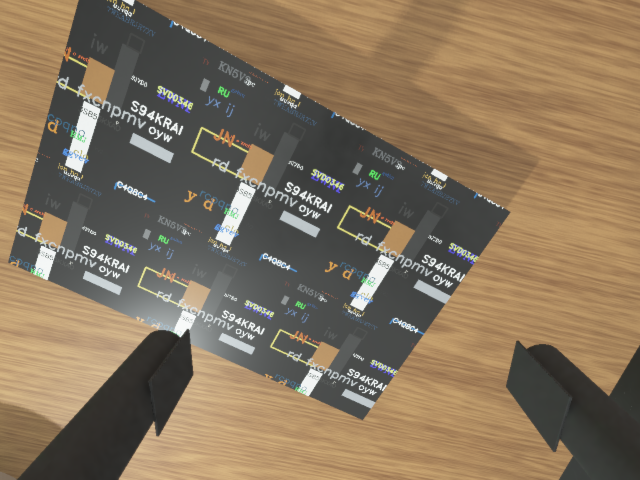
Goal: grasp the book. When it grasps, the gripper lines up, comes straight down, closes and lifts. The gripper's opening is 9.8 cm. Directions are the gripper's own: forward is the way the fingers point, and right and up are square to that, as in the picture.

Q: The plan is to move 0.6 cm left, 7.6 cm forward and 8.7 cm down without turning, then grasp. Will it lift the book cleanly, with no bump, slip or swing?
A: No.

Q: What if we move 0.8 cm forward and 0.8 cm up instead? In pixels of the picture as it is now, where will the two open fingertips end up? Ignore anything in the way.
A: [200, 317] and [503, 328]

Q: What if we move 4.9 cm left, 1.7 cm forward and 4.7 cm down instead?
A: [92, 422] and [339, 432]

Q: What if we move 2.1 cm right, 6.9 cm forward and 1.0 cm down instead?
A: [285, 287] and [477, 294]

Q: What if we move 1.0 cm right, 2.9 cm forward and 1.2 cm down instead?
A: [245, 335] and [491, 344]

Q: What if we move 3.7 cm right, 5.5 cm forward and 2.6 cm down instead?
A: [314, 332] and [516, 340]

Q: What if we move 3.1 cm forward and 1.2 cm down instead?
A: [223, 330] and [464, 339]

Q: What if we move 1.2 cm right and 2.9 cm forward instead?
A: [252, 307] and [503, 316]
